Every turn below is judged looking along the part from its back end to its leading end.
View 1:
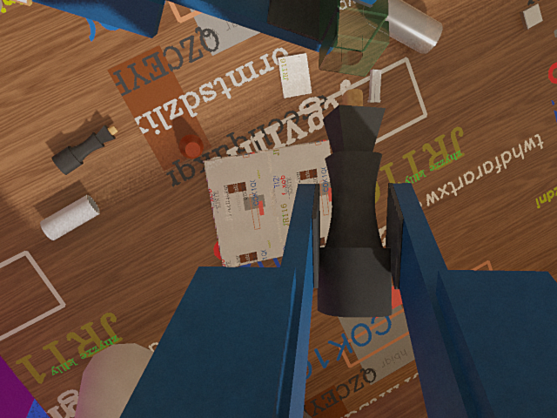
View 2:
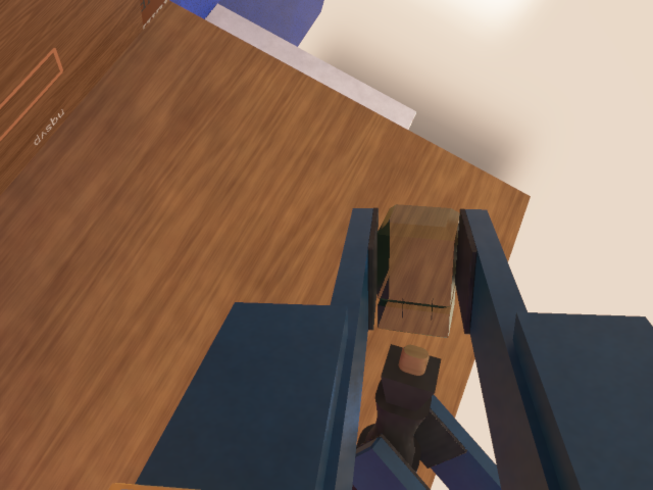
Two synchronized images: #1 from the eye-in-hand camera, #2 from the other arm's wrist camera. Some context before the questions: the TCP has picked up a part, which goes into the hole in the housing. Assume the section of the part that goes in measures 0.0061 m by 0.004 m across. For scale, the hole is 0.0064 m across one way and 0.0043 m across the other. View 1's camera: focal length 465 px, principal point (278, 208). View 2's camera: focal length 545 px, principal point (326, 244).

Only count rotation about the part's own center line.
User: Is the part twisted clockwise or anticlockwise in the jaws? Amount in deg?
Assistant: 18.5 deg clockwise
